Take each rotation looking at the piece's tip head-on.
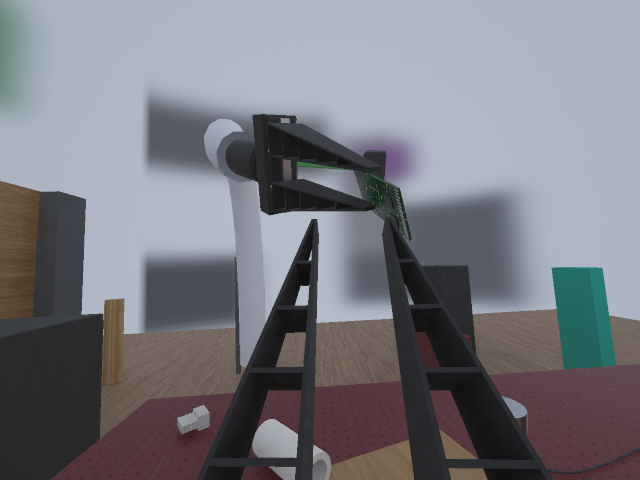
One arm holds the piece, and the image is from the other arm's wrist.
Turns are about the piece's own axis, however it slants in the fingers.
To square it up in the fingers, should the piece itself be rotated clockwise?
yes
